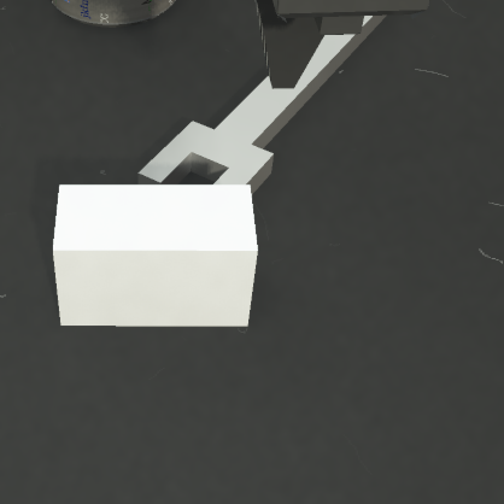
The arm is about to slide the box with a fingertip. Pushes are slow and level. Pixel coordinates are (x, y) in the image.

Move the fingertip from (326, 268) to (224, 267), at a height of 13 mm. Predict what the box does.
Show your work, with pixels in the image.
In the image, it goes mostly left.
The center of mass is at (154, 256). Projected to the push's height, it's at (154, 267).
The push's line passes through the center of mass.
Pushing left, through the center of mass, slides it with almost no turn.
Answer: It slides along with almost no turn.
